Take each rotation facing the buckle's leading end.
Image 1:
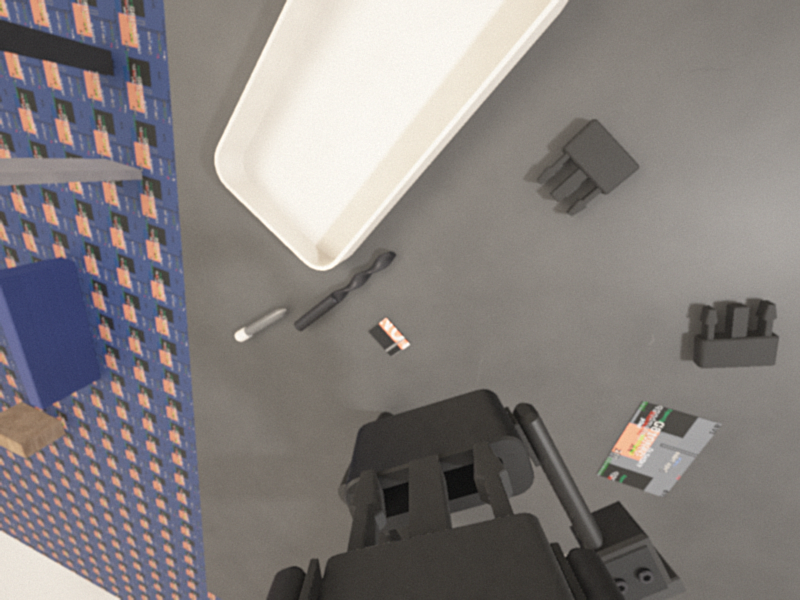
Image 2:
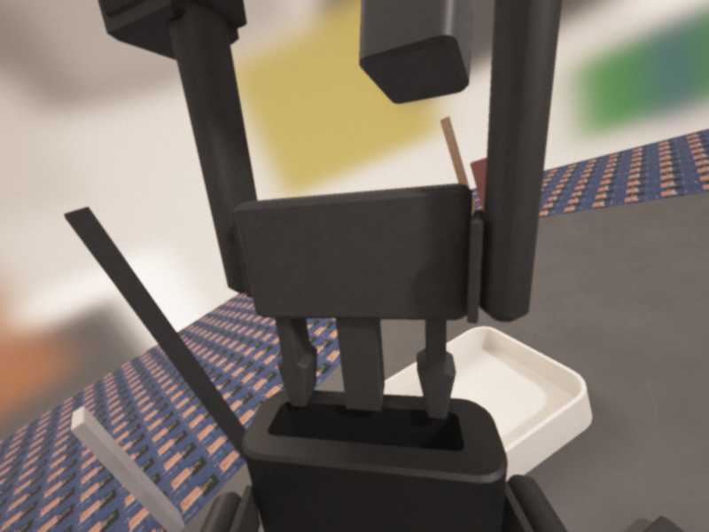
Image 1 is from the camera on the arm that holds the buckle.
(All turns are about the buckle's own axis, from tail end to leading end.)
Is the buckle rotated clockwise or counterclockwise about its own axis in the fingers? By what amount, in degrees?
clockwise, 11°
